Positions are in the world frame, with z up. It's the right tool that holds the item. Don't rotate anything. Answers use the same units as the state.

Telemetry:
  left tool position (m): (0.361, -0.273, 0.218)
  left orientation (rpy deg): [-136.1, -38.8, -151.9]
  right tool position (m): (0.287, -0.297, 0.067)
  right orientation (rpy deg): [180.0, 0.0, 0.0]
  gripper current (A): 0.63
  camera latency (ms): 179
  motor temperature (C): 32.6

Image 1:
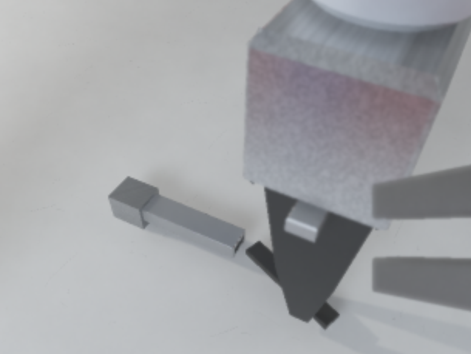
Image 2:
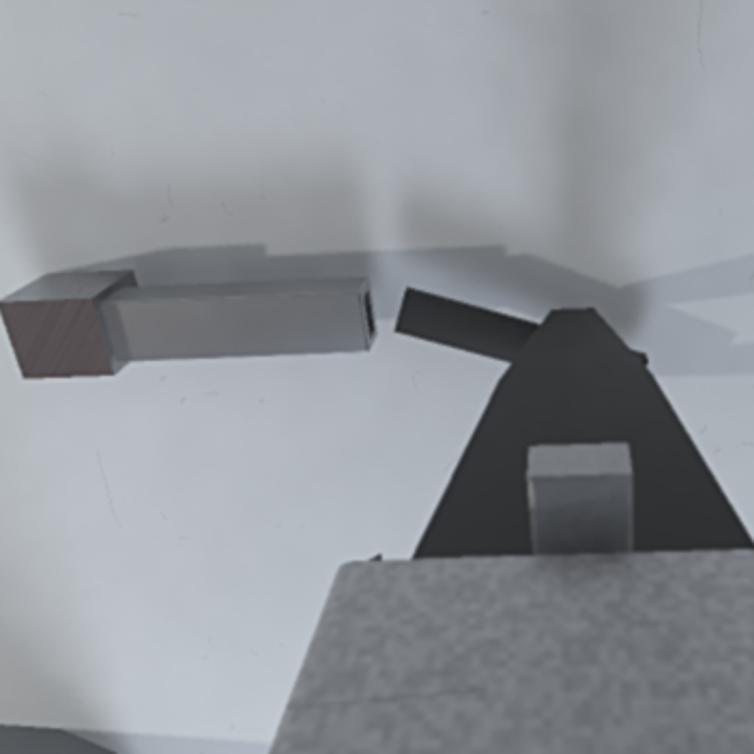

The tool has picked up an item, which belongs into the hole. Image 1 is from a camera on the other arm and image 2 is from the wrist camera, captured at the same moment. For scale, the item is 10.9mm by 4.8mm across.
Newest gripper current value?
0.63 A
